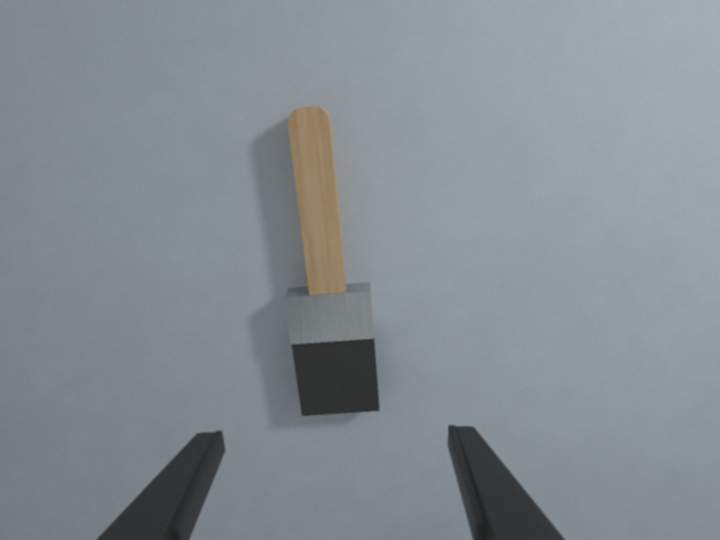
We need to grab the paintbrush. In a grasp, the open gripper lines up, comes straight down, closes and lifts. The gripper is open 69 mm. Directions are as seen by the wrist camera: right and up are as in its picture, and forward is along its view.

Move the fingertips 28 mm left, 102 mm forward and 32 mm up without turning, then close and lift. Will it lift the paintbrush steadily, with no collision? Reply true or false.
false
